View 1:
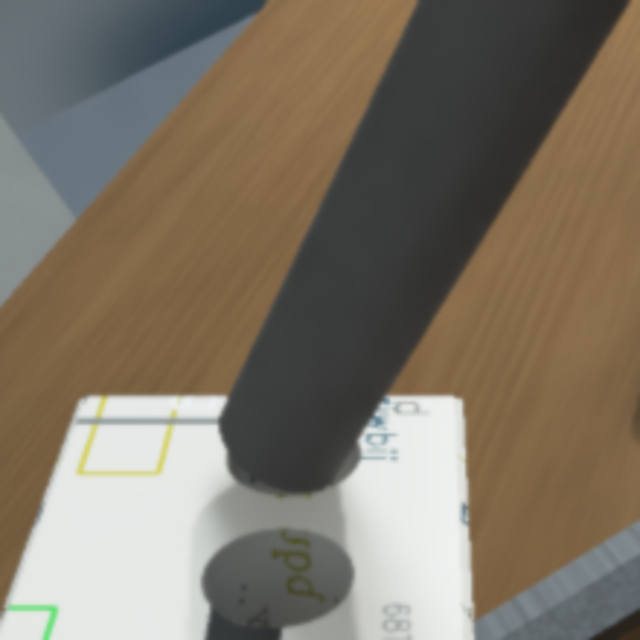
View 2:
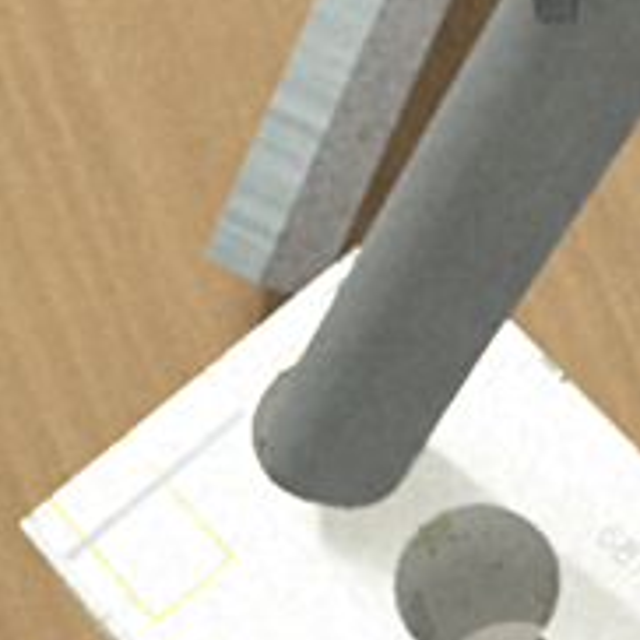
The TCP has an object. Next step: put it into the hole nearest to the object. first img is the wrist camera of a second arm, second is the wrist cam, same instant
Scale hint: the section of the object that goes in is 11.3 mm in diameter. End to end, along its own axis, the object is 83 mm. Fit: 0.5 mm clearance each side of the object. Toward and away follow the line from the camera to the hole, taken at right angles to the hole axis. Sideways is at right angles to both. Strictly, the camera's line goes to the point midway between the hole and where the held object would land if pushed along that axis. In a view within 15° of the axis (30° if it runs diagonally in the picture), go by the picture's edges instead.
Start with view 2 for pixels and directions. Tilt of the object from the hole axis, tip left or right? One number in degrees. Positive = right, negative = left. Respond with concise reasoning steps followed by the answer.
Tip at (337, 441)
50 mm back along its center line: (592, 25)
If it were straight, that would be at (218, 146)
The difference has a component of 399.7 px right
At about 16.93 px/mm, that's 399.7 / 16.93 = 23.6 mm
Its tail end leans asin(23.6 / 50) = 28° that way, so its tip points left
Answer: -28

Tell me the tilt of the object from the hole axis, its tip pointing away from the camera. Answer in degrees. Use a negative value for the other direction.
-2
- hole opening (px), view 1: (293, 454)
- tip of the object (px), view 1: (280, 442)
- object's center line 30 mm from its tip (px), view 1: (443, 145)
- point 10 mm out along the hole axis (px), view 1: (284, 353)
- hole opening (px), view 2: (331, 426)
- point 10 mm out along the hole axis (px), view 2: (311, 378)
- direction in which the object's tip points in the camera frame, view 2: [-0.42, 0.60, 0.68]
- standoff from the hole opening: 2.8 mm
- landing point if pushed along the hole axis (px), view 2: (342, 454)
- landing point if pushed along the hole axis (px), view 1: (282, 469)

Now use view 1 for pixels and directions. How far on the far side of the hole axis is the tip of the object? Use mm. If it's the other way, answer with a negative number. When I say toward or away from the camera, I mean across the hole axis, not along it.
-2.2

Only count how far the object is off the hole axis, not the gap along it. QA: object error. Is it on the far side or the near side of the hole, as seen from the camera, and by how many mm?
Near side, 2.2 mm
